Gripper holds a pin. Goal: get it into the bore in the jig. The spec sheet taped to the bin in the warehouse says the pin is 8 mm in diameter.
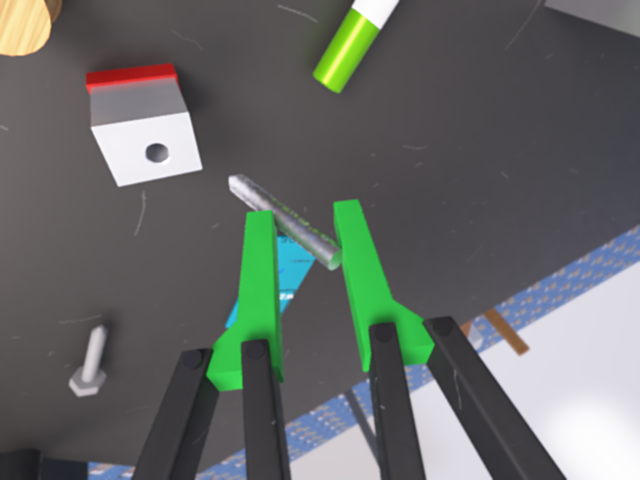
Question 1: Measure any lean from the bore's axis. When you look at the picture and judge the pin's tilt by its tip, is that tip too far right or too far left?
The tip is too far left.
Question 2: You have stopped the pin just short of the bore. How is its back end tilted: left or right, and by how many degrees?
Right, 20°
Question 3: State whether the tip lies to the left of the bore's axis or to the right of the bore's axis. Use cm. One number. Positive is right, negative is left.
+2.4
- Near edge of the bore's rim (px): (153, 144)
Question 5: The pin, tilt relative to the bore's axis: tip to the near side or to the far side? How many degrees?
1° to the far side
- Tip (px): (231, 178)
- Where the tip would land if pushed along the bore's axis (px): (220, 152)
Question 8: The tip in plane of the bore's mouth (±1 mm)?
No
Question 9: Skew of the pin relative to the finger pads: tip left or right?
Left
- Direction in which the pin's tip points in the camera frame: [-0.69, -0.52, 0.50]
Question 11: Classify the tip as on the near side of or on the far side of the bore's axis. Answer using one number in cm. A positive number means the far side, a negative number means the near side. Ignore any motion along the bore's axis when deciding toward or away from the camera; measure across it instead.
+0.6
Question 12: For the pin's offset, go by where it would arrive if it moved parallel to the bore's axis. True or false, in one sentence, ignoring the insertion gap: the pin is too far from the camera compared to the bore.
True, it is too far from the camera.
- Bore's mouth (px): (157, 154)
